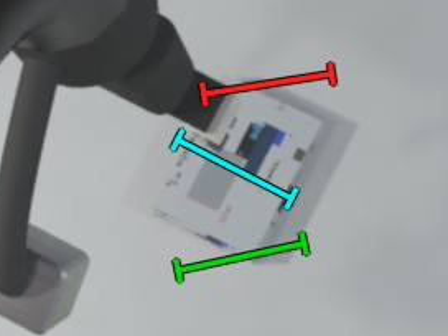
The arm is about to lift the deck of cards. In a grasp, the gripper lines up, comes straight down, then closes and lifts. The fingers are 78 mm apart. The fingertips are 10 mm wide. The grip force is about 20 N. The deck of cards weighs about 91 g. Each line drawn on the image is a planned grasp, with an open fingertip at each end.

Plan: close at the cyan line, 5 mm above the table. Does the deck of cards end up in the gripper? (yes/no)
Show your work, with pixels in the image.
Open fingertips: (177, 139) and (291, 198)
Way in: clear.
The fingers overlap it by 14 mm from their tips.
Width at the pads: 65 mm
Once gripped, the pads press on it head-on.
Weight: about 91 g
Center of mass: (238, 169), 1 mm horizontally from the middle of where it's gripped
The pads can hold that.
Answer: yes
